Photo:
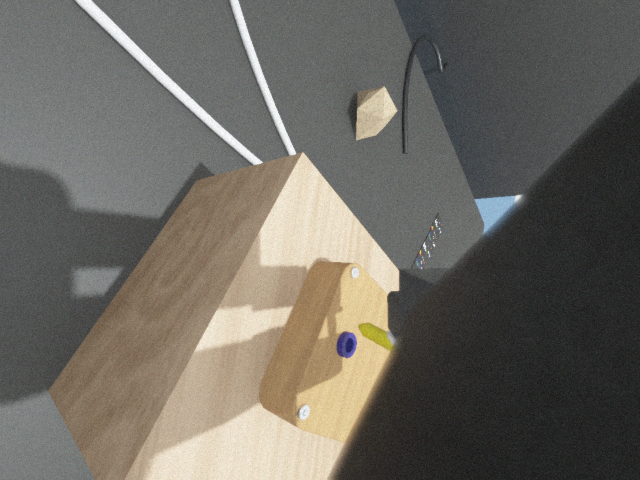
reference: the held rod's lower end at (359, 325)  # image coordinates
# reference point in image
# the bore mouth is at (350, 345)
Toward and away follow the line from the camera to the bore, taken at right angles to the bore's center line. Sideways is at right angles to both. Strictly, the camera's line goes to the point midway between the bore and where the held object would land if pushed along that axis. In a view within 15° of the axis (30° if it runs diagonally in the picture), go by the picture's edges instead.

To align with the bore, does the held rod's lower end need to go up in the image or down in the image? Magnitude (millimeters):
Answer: 7.8 mm down
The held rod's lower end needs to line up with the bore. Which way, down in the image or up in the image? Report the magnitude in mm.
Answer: 7.8 mm down
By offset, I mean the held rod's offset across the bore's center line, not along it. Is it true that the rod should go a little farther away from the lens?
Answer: Yes
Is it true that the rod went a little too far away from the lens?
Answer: No
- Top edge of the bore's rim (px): (351, 338)
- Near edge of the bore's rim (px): (346, 344)
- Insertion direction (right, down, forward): [-0.75, 0.01, 0.66]
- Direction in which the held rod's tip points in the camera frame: [-0.72, -0.25, 0.65]
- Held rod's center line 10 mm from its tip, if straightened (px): (384, 330)
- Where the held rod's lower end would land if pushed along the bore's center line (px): (337, 320)
